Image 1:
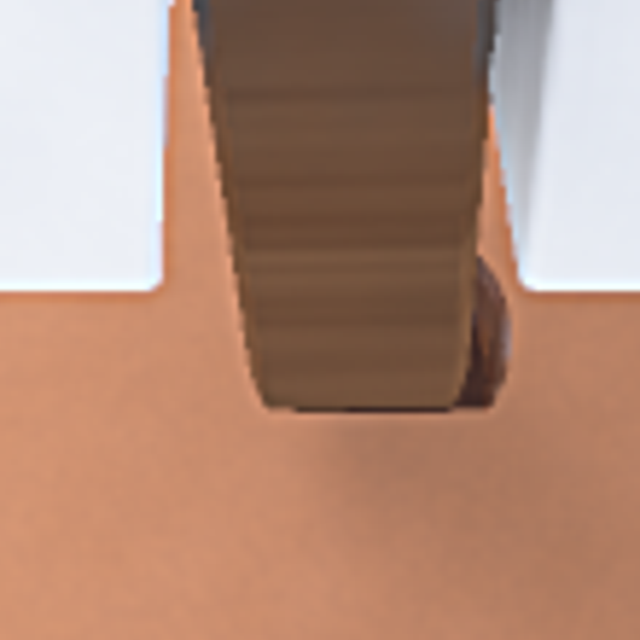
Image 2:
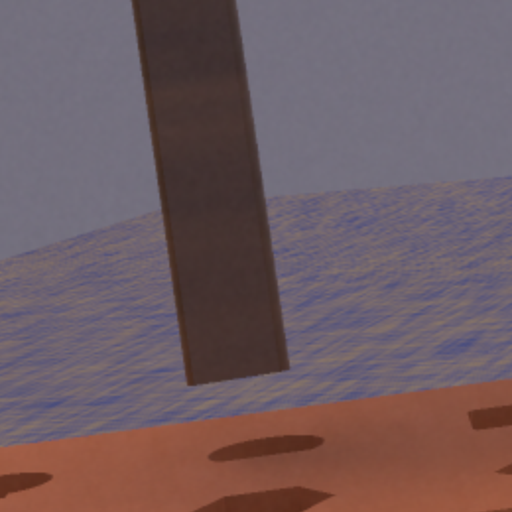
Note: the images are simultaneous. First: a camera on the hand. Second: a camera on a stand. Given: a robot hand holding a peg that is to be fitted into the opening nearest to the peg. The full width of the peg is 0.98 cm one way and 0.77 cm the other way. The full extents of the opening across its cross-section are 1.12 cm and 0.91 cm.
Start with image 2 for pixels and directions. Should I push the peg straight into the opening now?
No. Swing the peg's tail end 7 degrees toward the camera, pivoting on its leading end. Shift the peg 1.8 mm right and 1.1 mm away from the camera. Then push it straight in.
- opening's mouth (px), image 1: (390, 336)
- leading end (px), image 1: (357, 346)
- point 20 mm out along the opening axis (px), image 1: (405, 285)
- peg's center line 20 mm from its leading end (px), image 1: (353, 233)
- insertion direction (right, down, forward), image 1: [0.06, 0.17, 0.98]
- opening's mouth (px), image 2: (266, 448)
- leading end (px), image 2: (238, 377)
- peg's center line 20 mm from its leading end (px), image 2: (208, 171)
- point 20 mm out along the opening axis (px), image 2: (241, 244)
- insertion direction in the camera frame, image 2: [0.10, 0.99, 0.08]
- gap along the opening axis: 7.4 mm
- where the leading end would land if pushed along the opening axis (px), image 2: (248, 453)
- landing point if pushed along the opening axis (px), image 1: (353, 362)
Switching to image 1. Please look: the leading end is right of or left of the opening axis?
left
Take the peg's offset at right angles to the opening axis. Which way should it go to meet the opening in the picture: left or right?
Right
